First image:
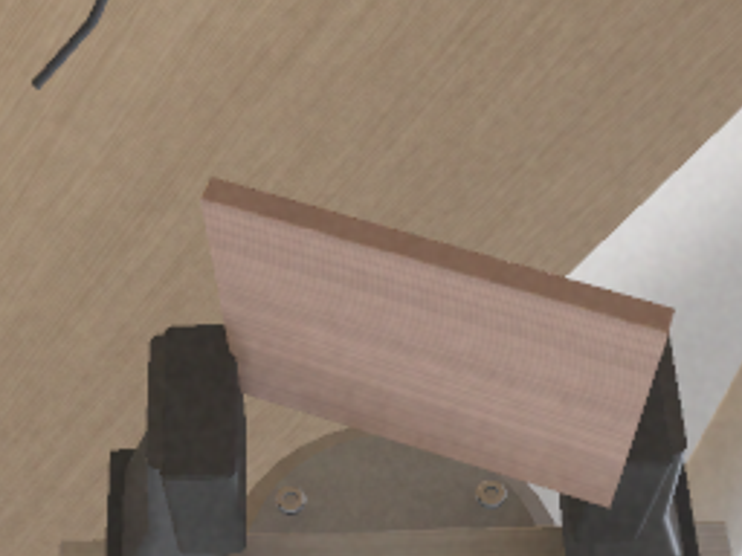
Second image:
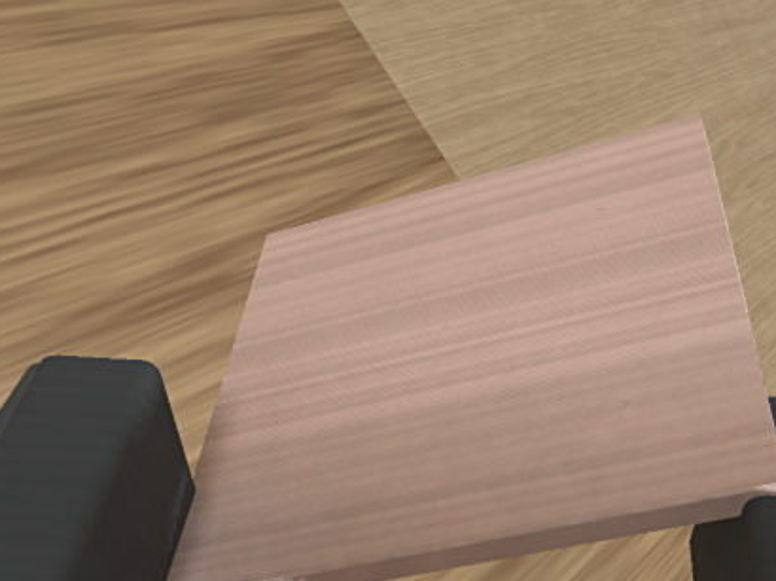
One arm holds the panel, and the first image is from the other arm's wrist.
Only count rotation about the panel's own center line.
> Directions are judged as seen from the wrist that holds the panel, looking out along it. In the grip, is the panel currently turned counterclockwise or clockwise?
counterclockwise
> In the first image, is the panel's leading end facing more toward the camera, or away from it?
toward
